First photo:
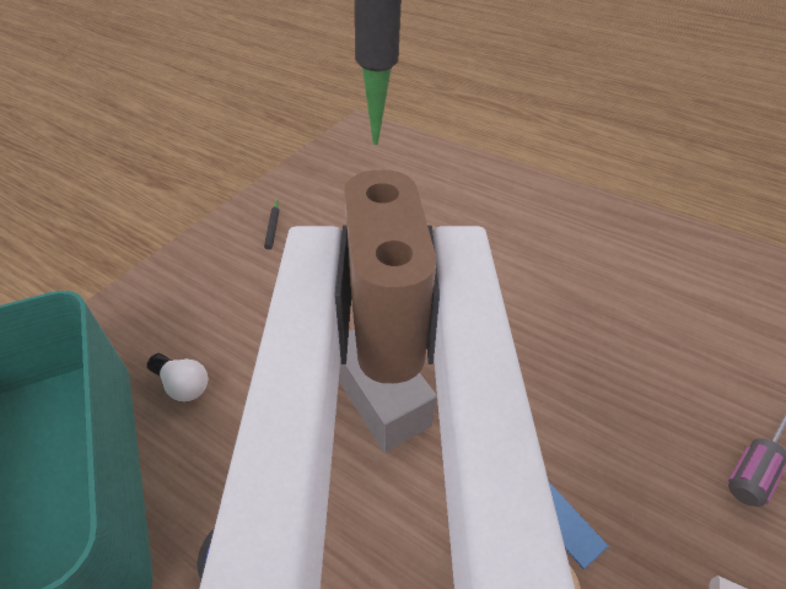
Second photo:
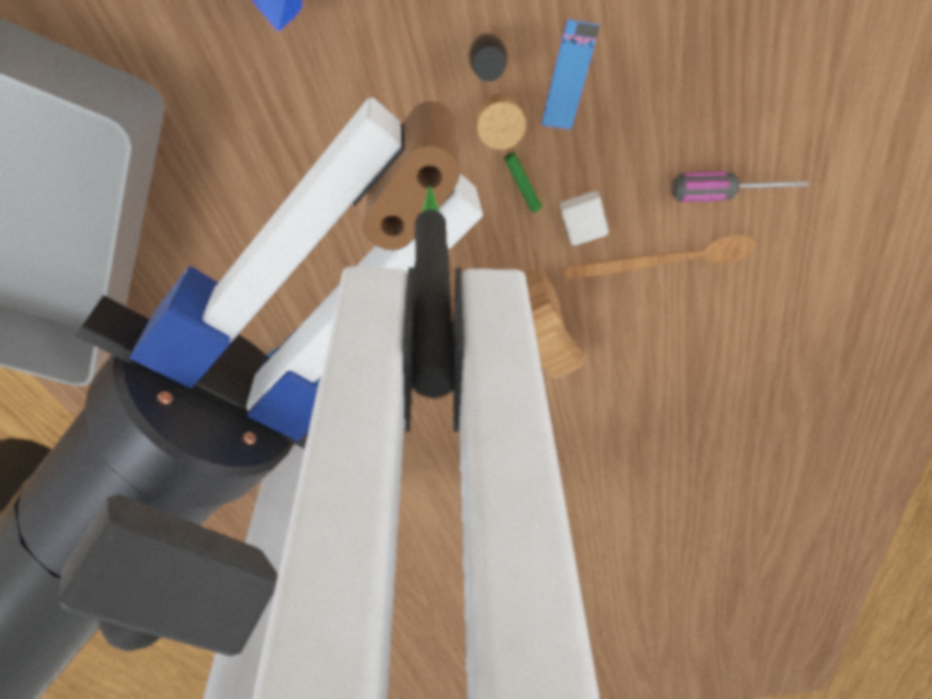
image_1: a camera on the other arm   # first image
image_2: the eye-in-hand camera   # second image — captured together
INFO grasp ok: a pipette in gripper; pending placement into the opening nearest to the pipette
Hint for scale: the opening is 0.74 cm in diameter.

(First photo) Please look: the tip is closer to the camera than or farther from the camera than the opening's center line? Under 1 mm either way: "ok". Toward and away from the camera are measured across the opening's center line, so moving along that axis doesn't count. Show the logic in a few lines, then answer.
The first photo: tip at [375, 143], opening at [382, 193]
The second photo: tip at [430, 188], opening at [429, 177]
Let g be the gap along the axis, d the offset away from the first photo's camera, and s the offset to the right in the first photo
s ≈ -1.5 mm
In the first photo it looks 10.3 mm out along the axis: 0.8 g + 0.59 d = 10.3
In the second photo it looks 2.9 mm out along the axis: 0.46 g - 0.68 d + 0.58 s = 2.9
Solving: g = 11.3 mm, d = 2.1 mm
Final answer: Farther
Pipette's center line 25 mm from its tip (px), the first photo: [377, 16]
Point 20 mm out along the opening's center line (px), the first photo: [382, 109]
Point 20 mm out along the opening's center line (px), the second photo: [429, 213]
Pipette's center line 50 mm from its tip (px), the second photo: [432, 307]
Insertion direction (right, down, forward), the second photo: [-0.03, -0.67, 0.74]
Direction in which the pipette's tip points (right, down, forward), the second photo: [-0.05, -0.68, 0.73]
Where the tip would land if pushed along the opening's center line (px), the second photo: [430, 168]
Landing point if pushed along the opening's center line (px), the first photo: [375, 187]
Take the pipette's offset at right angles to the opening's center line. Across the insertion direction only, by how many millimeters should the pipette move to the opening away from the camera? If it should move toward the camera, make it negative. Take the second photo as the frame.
+2.5 mm
